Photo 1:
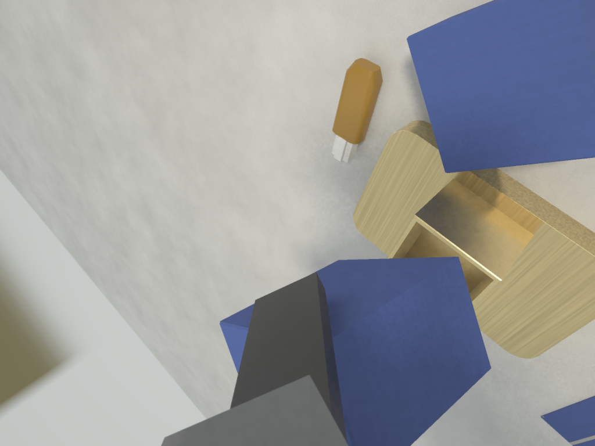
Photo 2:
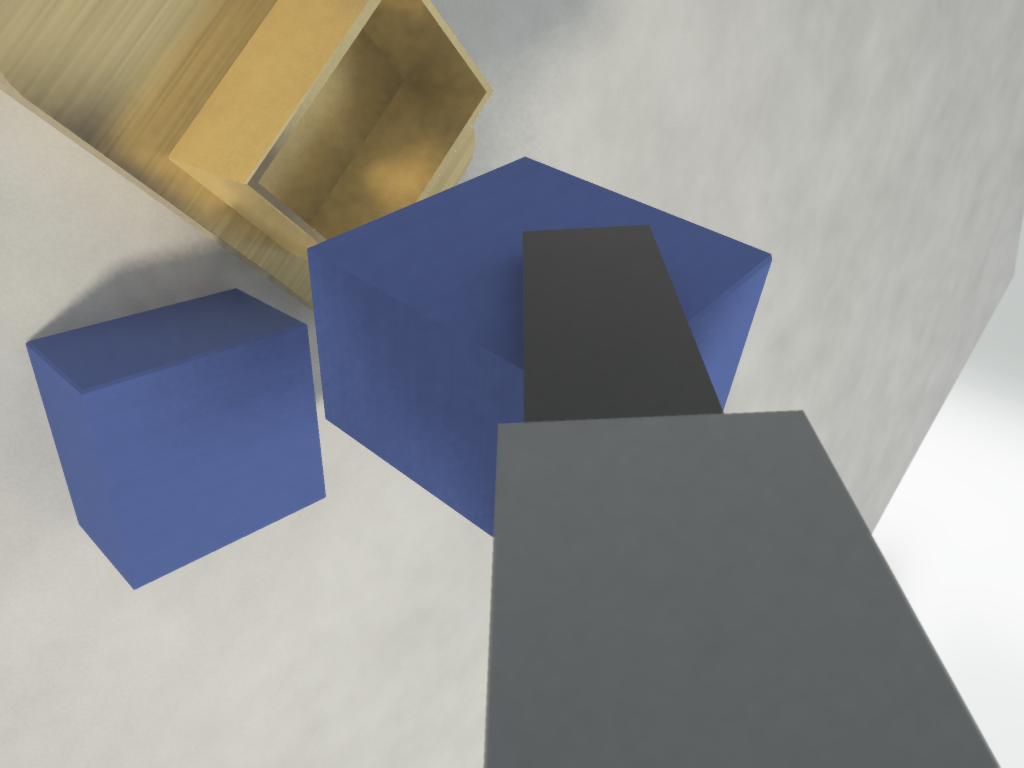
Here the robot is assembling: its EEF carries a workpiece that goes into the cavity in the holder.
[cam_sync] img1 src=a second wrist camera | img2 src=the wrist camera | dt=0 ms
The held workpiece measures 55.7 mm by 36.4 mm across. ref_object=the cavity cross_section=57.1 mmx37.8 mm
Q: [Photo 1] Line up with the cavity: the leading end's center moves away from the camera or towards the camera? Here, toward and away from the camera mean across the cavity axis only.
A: Away

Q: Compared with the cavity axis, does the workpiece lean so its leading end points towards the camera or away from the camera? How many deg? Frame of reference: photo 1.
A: Away, 3 deg

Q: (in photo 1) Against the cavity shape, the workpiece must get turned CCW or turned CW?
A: CCW

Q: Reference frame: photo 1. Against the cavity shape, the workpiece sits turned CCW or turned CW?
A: CW

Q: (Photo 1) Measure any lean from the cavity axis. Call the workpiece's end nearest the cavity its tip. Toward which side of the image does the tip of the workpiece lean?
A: Right

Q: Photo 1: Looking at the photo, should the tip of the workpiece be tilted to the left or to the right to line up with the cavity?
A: To the left.

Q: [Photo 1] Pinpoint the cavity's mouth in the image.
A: (424, 286)

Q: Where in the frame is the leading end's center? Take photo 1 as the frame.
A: (405, 306)

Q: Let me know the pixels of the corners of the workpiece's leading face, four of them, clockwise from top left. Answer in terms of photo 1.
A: (341, 260), (458, 257), (489, 364), (367, 341)

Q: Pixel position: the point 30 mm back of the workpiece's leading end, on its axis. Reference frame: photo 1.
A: (345, 346)

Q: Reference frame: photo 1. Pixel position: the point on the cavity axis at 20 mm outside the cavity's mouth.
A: (401, 312)

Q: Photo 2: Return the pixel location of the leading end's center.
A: (426, 281)

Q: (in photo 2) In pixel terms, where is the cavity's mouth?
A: (384, 132)

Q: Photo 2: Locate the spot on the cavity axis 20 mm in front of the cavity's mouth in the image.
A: (440, 144)

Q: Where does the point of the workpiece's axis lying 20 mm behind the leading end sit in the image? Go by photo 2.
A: (504, 322)

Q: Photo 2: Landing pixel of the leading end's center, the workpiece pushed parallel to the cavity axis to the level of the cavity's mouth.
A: (313, 237)

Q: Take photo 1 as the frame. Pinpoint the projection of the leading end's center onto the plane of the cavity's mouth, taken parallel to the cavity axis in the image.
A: (456, 248)

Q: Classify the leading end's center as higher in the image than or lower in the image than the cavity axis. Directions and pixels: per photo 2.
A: Lower

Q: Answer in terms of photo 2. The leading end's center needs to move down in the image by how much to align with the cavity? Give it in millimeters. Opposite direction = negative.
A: -27.5
